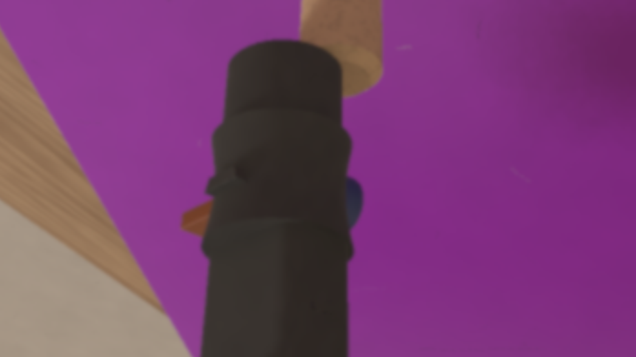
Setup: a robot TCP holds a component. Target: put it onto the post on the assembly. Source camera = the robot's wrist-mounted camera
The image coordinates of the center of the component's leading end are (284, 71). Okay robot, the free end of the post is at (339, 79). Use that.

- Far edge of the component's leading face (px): (284, 101)
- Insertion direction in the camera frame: [0.05, -0.75, 0.65]
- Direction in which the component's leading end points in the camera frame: [0.02, -0.78, 0.62]
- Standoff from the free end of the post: 1.5 mm
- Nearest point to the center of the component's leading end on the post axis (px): (339, 86)
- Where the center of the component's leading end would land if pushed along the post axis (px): (285, 64)
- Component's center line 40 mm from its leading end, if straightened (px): (265, 307)
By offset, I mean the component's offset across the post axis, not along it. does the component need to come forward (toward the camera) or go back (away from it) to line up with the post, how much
back, 3.5 mm
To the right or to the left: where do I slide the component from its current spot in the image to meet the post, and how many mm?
To the right, 9.3 mm
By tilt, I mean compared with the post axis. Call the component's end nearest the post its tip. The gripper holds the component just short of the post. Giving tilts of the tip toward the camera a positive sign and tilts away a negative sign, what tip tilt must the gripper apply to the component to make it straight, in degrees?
-3°
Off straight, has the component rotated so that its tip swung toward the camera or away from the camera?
Toward the camera
